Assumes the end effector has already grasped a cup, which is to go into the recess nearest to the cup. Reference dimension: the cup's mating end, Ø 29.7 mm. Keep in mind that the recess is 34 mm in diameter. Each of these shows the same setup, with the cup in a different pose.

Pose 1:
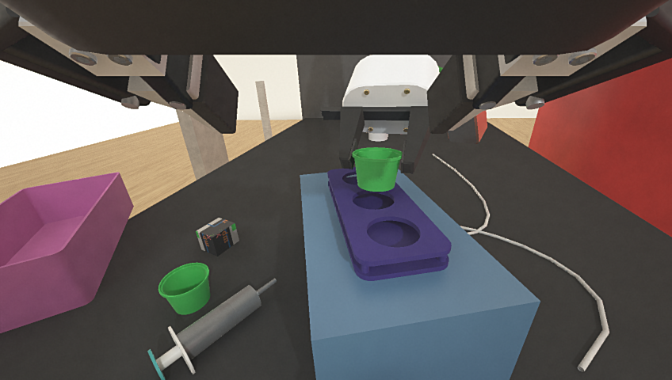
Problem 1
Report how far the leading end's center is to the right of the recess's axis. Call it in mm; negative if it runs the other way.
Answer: 2

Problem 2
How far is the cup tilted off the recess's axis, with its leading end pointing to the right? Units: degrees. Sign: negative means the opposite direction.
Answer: -1

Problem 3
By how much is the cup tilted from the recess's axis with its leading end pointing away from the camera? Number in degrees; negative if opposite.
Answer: -4
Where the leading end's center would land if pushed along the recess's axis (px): (375, 193)

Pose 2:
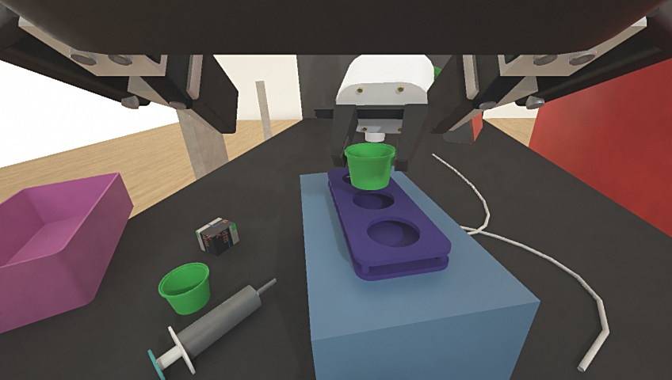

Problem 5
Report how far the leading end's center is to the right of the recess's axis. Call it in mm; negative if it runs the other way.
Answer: -3

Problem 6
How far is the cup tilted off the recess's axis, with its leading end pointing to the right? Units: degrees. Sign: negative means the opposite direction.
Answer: 0

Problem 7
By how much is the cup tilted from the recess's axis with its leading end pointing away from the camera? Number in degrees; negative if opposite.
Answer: 0
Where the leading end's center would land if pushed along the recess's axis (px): (369, 195)
